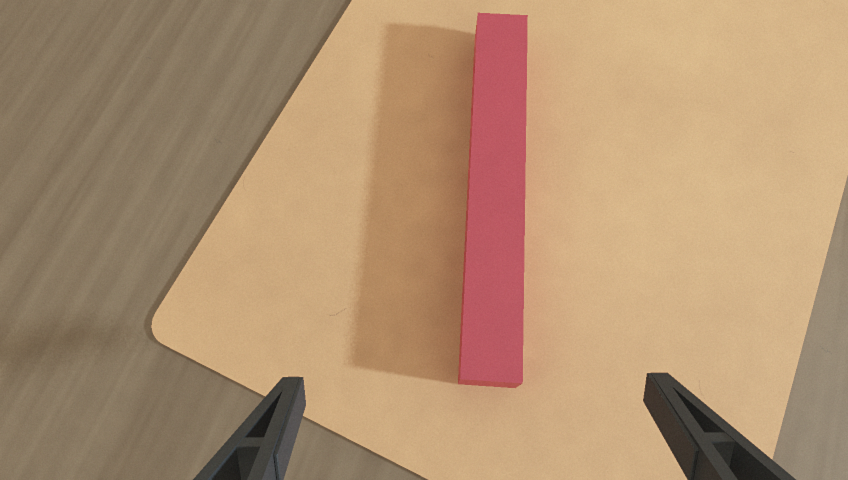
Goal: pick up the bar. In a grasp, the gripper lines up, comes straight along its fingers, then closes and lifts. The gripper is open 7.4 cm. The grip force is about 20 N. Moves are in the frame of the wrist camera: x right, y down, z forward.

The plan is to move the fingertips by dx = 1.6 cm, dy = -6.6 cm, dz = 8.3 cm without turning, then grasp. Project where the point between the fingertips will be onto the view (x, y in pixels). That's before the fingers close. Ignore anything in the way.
[499, 147]

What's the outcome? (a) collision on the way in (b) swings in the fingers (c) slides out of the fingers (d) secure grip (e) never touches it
d

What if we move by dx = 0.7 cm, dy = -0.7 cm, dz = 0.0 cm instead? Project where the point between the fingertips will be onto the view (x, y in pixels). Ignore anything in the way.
[505, 357]

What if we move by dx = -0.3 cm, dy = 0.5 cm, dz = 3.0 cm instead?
[454, 381]
